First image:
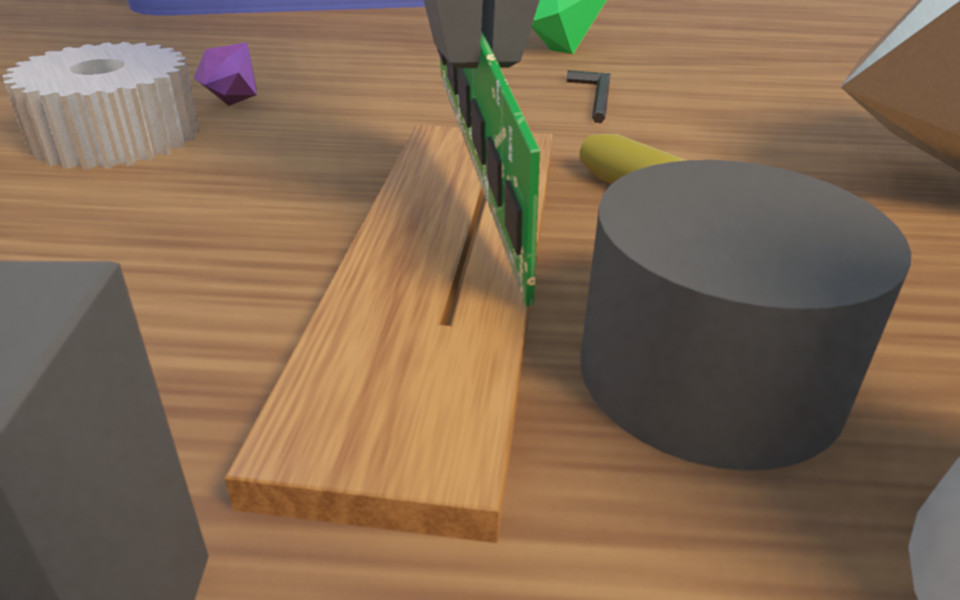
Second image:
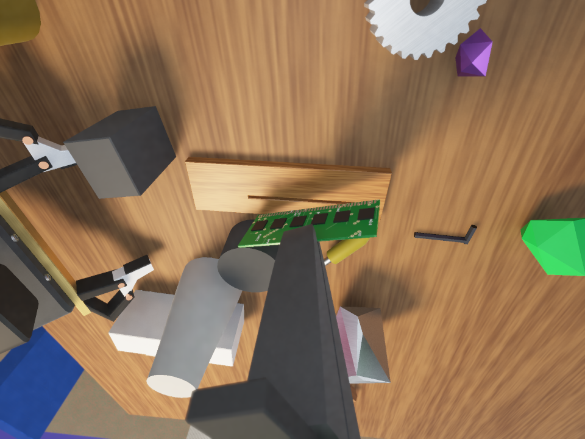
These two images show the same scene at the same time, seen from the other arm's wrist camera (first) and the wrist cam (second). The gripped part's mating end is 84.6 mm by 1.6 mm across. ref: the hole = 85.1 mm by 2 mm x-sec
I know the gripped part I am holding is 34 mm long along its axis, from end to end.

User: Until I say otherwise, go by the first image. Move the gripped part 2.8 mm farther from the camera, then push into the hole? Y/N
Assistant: No. That move goes the wrong way. Tilt the gripped part's tail end 2 degrees right and 11 degrees farther from the camera, pivoting on its leading end. Twist it 20 degrees clockwise, as seen from its tail end. Shift the gripped part 2.8 mm closer to the camera. Then slide it straight in.

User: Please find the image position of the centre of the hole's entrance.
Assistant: [477, 213]

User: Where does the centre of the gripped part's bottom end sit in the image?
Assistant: [479, 173]

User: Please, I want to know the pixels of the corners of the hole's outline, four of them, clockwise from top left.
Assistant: [494, 141], [501, 142], [452, 319], [441, 318]

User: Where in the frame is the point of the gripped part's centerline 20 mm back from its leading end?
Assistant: [477, 93]

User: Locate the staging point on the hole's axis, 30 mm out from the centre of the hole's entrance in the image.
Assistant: [479, 83]

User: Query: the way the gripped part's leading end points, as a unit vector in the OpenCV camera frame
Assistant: [0.02, 0.70, 0.72]

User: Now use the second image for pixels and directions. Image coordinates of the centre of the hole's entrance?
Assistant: [310, 200]

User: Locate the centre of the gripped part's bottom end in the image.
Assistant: [313, 208]

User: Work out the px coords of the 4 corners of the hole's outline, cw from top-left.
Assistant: [250, 195], [371, 203], [370, 206], [250, 198]

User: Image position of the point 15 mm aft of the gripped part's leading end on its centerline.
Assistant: [308, 221]

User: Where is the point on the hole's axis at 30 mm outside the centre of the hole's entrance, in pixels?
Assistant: [307, 229]

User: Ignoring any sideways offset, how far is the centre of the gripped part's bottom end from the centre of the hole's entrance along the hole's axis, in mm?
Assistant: 8.5 mm

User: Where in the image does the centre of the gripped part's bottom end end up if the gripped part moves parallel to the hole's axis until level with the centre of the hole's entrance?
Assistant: [314, 201]

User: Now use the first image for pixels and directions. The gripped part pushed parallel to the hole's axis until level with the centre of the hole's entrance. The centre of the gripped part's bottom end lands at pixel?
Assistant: [478, 207]
